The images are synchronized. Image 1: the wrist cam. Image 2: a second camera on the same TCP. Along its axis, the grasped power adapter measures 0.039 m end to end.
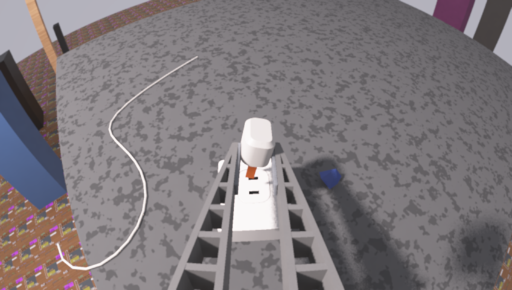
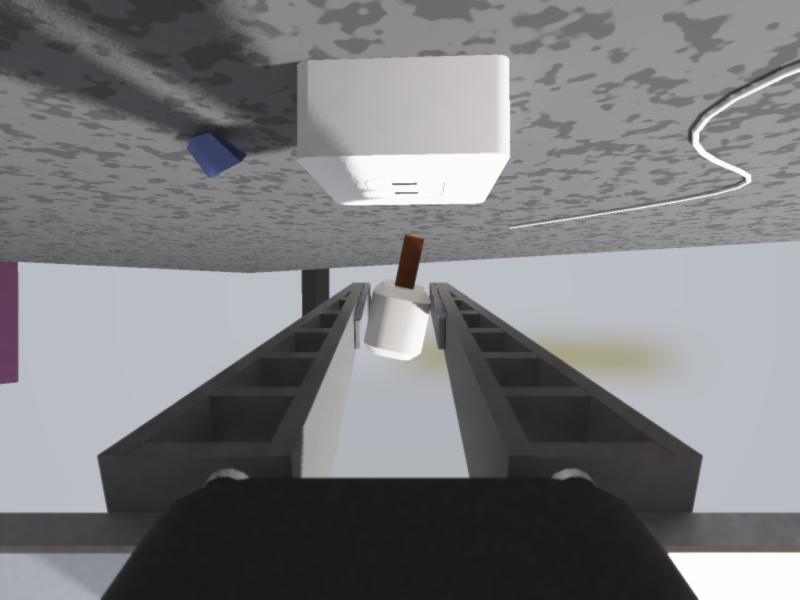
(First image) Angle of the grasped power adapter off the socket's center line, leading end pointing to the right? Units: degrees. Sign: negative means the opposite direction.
-12

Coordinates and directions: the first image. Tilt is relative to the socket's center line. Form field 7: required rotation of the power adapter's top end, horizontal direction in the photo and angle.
Left, 12°

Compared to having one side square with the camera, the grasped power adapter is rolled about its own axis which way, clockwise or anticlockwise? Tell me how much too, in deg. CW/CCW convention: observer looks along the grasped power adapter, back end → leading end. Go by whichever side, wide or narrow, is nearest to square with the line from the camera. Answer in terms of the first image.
11 degrees anticlockwise

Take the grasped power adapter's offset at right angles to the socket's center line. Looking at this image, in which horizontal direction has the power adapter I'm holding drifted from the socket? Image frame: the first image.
To the left.

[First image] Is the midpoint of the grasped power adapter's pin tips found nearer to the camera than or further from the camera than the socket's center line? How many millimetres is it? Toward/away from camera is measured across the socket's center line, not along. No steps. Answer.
3.3 mm further

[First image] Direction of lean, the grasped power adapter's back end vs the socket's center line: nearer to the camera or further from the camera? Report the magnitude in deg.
8 degrees further

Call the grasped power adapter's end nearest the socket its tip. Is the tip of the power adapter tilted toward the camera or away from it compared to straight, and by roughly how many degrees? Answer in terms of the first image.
Toward the camera, 8°
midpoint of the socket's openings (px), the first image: [253, 185]
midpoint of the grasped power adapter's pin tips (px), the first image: [249, 170]
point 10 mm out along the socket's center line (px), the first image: [253, 178]
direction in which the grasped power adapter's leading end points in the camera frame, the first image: [-0.20, 0.73, 0.65]
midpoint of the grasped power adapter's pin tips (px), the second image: [414, 235]
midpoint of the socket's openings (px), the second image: [405, 188]
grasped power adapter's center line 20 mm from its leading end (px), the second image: [402, 294]
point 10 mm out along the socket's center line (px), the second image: [405, 219]
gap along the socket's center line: 14.6 mm
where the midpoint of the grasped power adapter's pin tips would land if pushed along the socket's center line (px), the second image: [414, 191]
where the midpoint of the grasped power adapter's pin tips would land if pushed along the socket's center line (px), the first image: [249, 181]
